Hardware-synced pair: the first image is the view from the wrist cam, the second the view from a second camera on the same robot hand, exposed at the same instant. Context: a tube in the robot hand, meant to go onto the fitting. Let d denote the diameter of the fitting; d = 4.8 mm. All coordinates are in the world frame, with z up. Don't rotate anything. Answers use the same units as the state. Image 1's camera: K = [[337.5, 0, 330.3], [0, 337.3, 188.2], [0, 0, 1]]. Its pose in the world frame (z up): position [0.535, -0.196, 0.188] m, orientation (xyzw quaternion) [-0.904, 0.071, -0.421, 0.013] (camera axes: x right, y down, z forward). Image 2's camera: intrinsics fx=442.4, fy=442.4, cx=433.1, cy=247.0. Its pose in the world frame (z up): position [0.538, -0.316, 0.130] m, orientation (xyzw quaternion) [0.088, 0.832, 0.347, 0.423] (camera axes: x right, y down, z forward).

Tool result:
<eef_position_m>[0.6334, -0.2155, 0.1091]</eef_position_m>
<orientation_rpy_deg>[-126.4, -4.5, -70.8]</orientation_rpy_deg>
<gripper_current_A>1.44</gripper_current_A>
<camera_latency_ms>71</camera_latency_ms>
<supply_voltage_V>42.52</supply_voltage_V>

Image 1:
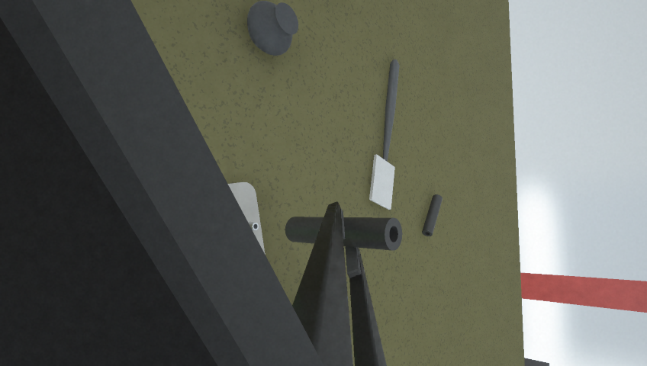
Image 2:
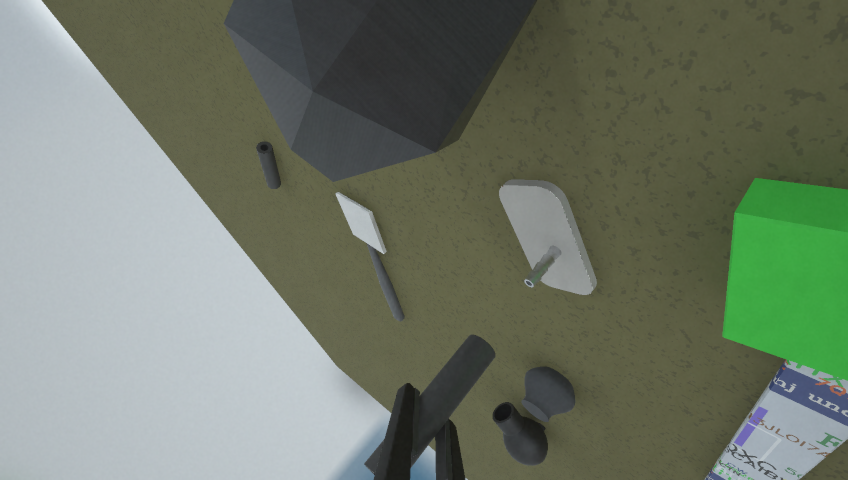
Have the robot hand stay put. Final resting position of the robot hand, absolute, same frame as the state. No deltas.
[0.6334, -0.2155, 0.1091]
